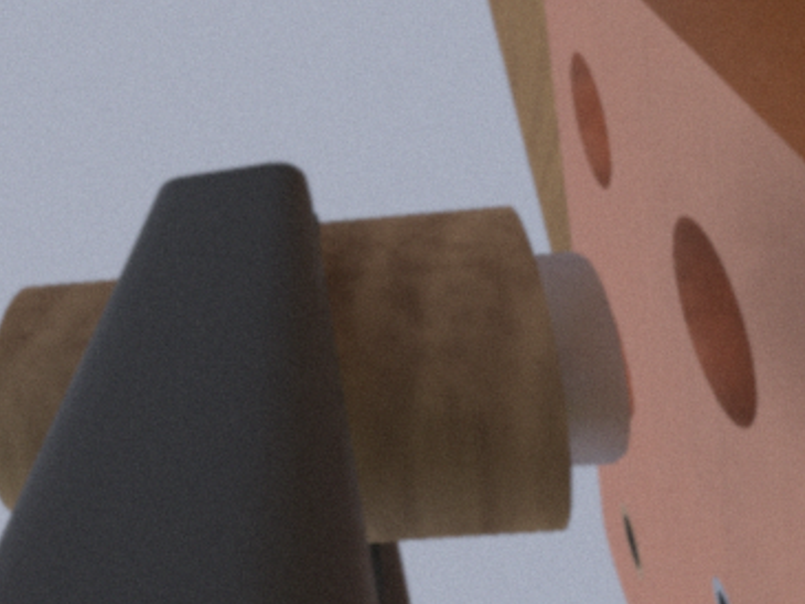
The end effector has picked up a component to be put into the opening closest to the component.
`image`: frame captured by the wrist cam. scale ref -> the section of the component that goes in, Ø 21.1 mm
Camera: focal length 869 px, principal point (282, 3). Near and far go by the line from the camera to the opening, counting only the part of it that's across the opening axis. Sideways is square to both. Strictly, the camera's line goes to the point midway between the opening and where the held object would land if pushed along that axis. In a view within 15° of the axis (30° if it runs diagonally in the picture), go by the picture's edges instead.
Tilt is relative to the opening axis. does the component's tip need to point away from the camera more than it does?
no

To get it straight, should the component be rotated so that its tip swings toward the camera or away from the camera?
Toward the camera

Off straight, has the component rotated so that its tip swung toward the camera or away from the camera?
Away from the camera

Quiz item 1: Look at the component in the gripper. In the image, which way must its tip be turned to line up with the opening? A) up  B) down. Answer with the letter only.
A

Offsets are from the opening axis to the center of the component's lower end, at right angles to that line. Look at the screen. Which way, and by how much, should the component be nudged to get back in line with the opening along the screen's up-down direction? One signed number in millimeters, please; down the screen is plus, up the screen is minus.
-1.9 mm
